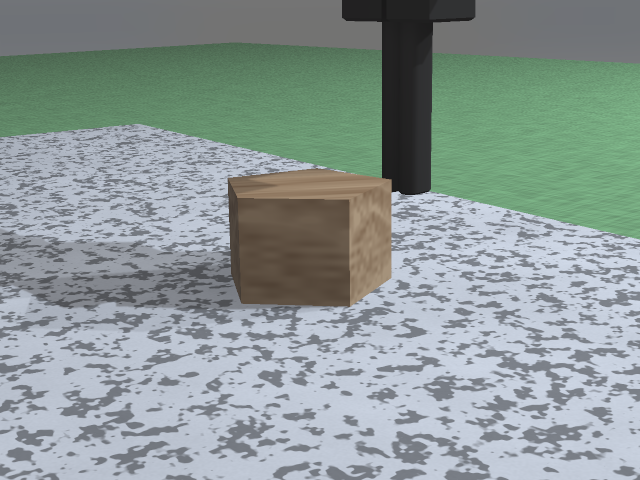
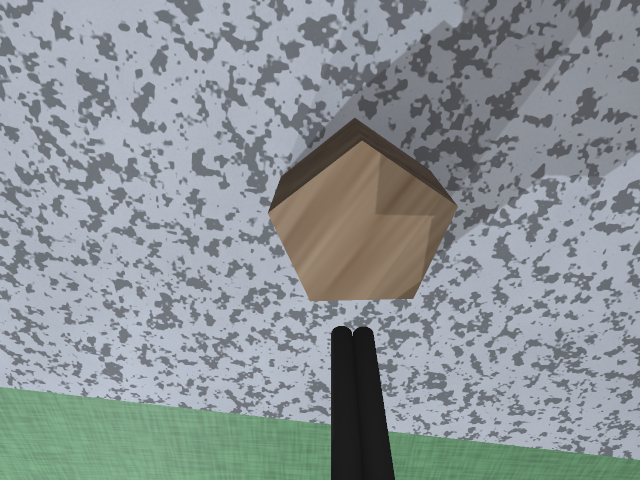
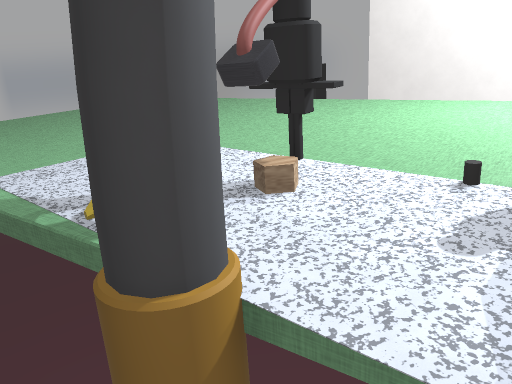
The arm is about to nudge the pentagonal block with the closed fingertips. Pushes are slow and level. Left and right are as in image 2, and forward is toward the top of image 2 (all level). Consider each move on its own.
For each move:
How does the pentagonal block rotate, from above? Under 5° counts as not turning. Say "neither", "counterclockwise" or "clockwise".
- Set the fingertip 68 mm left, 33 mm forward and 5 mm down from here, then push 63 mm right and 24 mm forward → clockwise
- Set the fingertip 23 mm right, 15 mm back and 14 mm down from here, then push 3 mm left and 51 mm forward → counterclockwise
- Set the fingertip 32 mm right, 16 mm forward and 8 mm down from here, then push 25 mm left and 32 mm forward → counterclockwise
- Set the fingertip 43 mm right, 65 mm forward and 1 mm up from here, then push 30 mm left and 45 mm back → clockwise
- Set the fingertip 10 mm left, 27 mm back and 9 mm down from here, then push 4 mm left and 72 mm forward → clockwise
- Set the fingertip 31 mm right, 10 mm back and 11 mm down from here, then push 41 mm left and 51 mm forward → clockwise
